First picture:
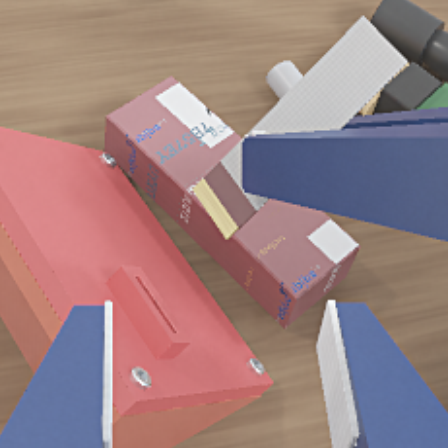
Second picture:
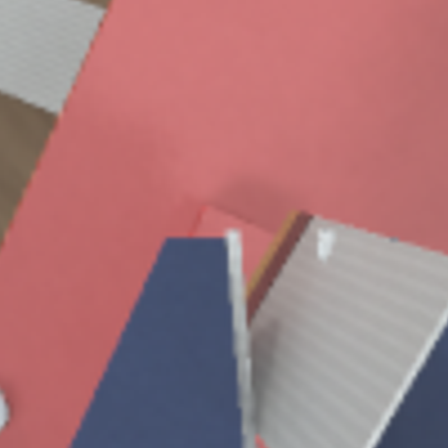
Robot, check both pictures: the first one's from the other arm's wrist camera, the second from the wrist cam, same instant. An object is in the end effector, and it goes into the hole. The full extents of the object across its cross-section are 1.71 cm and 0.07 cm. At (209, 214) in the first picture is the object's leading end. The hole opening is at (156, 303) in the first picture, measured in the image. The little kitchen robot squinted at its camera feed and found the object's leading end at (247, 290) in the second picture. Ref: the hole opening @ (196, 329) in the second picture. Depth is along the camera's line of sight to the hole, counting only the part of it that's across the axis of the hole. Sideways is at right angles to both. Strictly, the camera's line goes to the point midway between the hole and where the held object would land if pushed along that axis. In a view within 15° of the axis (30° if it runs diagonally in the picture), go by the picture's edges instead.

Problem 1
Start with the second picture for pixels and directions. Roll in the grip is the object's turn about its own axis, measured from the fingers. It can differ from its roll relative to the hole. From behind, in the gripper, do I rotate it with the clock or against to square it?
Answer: against
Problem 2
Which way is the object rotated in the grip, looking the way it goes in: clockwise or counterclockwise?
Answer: clockwise
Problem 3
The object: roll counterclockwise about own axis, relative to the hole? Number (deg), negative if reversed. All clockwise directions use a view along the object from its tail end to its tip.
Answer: -7
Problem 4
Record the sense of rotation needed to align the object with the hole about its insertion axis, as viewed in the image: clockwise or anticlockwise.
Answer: anticlockwise
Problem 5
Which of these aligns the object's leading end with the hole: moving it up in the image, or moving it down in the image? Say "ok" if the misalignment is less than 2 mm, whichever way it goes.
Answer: down
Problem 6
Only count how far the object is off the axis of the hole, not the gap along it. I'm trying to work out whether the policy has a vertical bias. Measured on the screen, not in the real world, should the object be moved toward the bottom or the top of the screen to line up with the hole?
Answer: Bottom
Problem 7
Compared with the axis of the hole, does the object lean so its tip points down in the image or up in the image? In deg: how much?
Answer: 1° up
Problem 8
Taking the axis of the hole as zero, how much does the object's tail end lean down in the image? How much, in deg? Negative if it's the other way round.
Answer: +1
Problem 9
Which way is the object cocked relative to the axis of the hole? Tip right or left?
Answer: left
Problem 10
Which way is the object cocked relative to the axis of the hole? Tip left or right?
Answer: left
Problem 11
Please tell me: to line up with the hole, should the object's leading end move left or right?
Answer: left
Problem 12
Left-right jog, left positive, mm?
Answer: 2.6 mm
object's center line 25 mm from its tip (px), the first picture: (282, 141)
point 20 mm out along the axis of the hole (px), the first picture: (209, 249)
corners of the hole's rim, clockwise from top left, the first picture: (134, 275), (139, 275), (178, 332), (173, 332)
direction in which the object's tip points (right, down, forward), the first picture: [-0.66, 0.68, 0.33]
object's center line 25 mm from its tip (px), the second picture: (297, 322)
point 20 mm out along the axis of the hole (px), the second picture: (213, 349)
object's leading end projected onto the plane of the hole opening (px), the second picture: (220, 272)
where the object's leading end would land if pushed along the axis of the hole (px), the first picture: (142, 283)
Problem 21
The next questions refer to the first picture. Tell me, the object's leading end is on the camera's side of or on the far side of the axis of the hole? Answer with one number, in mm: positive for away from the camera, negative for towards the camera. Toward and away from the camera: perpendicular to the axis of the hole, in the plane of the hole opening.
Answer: +2.7
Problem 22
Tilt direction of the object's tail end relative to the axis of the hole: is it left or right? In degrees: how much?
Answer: 1° right
